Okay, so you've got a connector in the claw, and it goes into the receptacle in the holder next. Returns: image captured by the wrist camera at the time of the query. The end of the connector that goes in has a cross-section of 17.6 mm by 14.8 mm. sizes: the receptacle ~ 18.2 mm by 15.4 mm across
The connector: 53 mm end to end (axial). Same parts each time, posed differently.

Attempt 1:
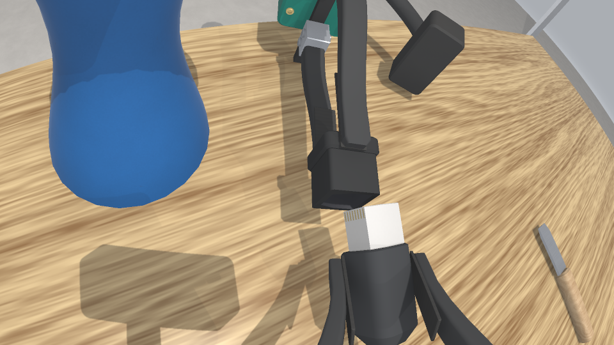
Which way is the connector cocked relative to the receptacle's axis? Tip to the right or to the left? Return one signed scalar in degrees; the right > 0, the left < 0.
-5
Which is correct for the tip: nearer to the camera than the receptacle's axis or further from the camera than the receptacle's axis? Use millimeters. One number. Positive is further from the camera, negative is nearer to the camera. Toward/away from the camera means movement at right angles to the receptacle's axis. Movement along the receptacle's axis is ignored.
-3.5
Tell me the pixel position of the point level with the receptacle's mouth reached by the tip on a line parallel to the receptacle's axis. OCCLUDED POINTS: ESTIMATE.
(367,196)

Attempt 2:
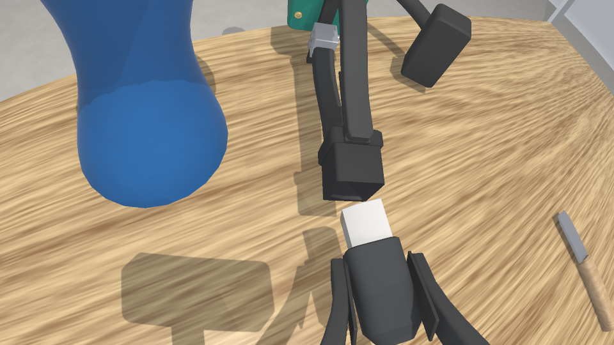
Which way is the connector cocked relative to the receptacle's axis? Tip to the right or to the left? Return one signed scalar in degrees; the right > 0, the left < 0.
-12
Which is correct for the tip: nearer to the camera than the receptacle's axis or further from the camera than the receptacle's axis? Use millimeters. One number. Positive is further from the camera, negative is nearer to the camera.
-5.2
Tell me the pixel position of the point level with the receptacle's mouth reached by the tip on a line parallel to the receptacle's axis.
(357,187)

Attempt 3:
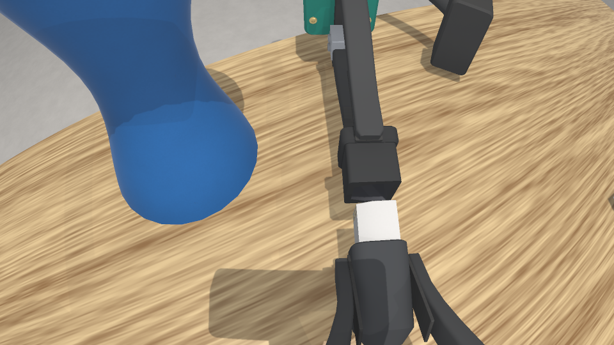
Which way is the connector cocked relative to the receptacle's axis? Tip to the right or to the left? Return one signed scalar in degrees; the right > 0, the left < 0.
0
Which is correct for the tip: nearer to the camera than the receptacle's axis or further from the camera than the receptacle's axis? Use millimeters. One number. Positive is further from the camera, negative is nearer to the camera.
0.0
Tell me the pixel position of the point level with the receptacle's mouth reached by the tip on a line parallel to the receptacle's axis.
(371,192)

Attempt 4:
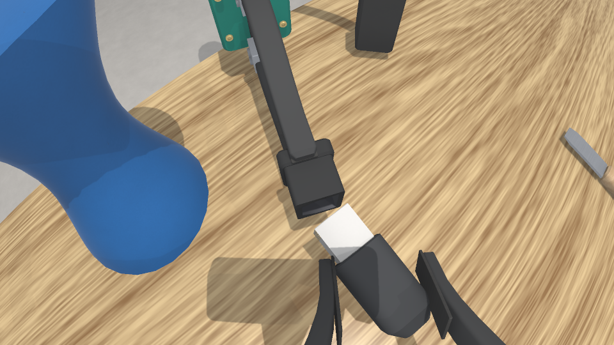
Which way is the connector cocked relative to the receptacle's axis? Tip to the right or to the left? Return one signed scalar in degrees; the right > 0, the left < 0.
-20
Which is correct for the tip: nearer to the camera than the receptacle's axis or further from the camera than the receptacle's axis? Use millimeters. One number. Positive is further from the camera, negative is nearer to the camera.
-11.1
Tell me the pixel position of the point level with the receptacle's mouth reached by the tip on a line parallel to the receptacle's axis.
(321,198)

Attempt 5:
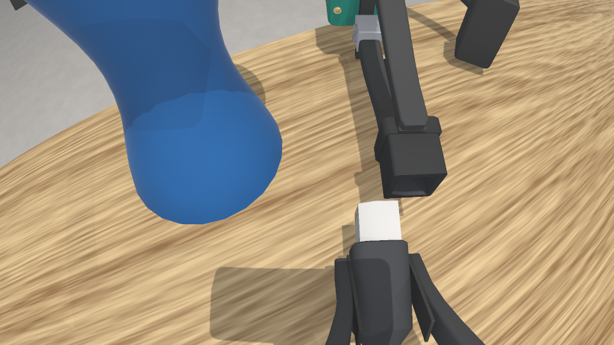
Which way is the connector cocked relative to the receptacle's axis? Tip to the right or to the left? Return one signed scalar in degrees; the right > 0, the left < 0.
1
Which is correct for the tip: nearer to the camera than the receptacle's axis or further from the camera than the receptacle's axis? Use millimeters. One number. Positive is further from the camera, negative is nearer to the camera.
6.1
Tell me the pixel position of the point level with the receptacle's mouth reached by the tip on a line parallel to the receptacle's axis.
(373,197)

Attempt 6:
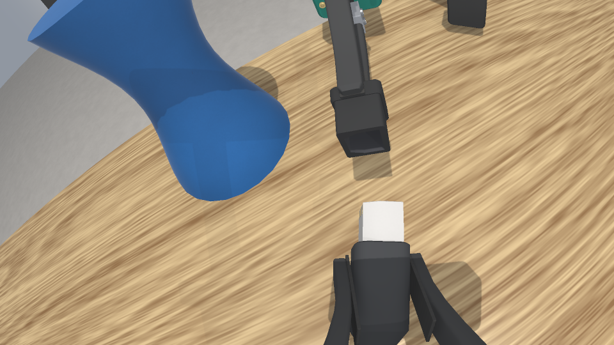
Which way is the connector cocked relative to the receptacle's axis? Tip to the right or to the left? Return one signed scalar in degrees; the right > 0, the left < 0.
5
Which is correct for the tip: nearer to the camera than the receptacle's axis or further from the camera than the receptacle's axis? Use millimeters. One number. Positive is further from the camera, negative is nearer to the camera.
-0.5
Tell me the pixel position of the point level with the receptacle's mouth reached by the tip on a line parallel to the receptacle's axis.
(372,141)

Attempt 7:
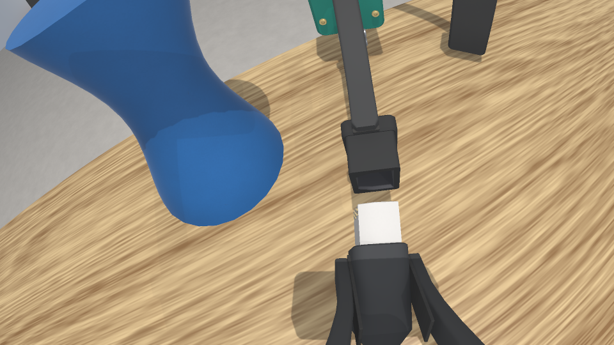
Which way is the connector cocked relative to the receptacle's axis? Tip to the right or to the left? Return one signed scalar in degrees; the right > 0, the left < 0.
1
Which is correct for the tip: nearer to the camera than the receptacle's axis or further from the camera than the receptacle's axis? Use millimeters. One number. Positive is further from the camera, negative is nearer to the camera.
-4.4
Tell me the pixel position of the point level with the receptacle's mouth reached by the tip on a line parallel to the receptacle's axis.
(370,177)

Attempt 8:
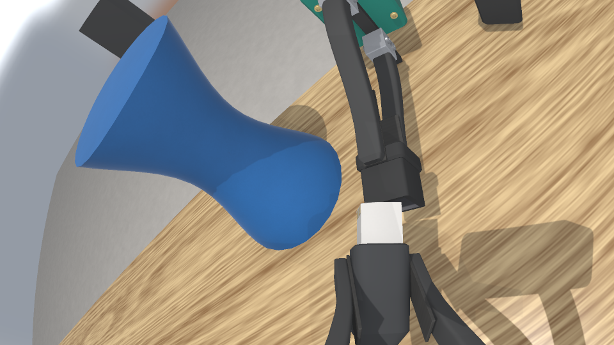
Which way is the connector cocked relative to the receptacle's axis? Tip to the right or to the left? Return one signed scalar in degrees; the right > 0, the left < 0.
5
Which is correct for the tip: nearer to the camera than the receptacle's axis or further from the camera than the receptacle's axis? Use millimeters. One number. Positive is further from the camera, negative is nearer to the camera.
-15.4
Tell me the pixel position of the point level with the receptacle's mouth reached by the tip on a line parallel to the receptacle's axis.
(376,198)
